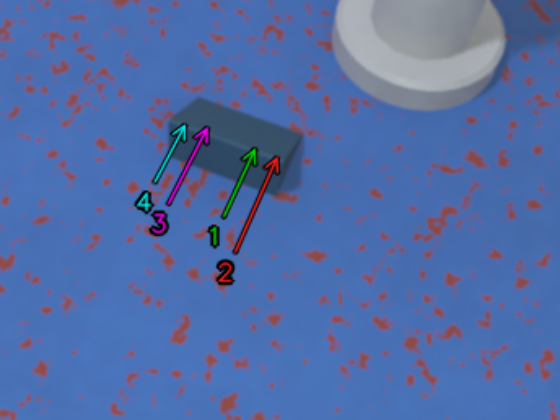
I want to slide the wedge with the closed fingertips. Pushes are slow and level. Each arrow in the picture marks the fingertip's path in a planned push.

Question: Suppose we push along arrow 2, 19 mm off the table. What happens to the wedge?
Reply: It slides, and turns counterclockwise by about 25° (seen from above).
